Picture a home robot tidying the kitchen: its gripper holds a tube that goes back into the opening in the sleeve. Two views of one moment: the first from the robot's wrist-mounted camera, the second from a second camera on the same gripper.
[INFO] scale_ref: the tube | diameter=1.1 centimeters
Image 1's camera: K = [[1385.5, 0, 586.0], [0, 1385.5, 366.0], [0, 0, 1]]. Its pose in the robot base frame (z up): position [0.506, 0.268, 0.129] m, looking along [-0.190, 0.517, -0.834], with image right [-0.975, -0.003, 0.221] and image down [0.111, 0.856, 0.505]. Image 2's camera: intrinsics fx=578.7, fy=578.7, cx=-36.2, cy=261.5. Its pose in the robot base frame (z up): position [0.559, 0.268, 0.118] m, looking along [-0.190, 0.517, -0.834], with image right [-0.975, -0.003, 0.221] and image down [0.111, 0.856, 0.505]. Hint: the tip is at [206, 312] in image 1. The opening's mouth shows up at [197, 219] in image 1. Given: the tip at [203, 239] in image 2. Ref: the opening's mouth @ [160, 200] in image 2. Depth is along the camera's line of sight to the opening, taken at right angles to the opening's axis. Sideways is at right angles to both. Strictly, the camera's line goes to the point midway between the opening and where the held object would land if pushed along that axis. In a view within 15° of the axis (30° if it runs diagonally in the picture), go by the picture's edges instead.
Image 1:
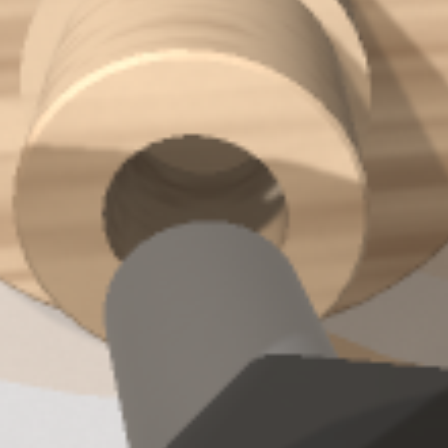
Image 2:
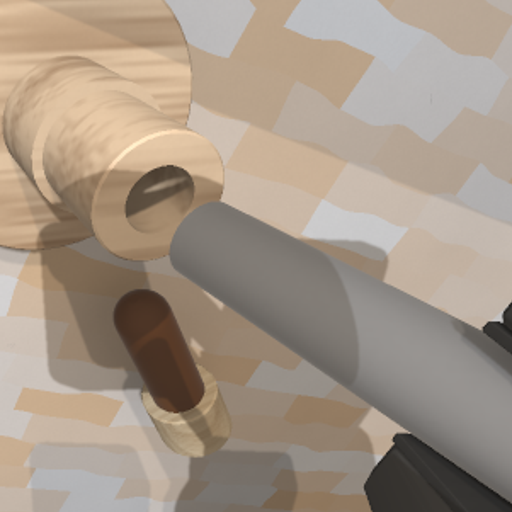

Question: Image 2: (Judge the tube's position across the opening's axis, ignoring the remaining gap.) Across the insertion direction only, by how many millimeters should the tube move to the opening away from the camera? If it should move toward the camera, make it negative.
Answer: -1 mm

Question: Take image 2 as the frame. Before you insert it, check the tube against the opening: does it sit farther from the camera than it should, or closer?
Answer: Farther

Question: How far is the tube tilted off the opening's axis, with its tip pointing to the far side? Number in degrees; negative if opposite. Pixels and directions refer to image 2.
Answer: -5

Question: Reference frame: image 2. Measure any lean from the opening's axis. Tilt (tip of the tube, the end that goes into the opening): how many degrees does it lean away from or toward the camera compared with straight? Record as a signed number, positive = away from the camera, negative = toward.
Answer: -5°

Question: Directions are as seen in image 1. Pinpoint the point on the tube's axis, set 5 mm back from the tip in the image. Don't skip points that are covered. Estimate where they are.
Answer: [219, 351]

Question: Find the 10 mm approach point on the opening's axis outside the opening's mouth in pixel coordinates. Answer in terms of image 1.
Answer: [194, 293]

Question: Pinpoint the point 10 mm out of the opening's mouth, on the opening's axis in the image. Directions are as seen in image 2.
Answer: [197, 231]

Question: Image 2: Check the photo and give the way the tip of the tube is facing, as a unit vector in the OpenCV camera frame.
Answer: [-0.37, -0.45, 0.82]

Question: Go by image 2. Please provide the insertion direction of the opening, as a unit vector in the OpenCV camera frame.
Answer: [-0.22, -0.50, 0.83]

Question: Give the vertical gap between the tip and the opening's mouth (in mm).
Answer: 11

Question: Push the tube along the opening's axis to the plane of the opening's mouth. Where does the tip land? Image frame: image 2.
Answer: [162, 205]

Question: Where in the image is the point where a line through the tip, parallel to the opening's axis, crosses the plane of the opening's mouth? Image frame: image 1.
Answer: [207, 230]
